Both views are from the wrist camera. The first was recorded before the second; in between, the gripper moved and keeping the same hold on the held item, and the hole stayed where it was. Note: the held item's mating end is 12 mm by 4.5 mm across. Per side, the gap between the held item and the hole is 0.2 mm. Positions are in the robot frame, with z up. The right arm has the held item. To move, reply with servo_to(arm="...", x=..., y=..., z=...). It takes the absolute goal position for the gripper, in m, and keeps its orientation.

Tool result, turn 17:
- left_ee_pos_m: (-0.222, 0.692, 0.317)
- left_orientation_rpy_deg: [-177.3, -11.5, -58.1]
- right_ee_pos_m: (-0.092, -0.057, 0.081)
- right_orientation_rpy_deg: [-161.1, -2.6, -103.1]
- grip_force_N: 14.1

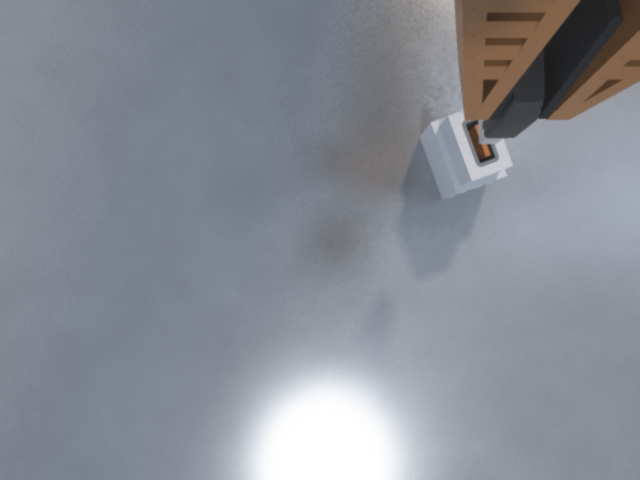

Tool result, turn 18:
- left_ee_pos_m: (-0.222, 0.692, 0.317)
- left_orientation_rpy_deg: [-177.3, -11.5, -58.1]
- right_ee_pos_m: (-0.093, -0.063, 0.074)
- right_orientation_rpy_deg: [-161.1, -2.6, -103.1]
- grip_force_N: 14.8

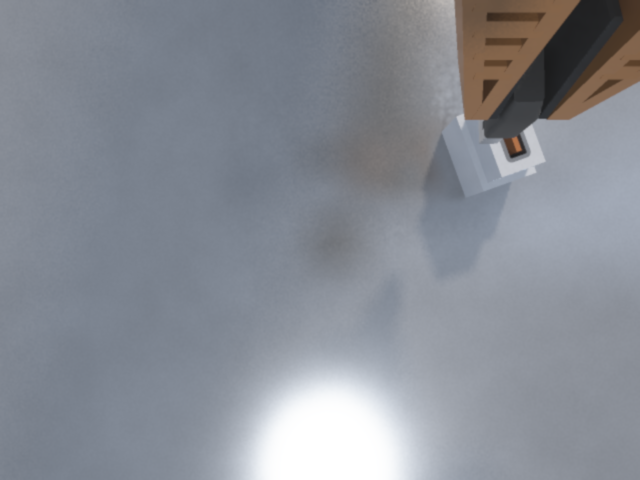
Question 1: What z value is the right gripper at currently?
0.074 m
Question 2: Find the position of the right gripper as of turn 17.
(-0.092, -0.057, 0.081)
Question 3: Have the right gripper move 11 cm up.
servo_to(arm="right", x=-0.093, y=-0.063, z=0.184)
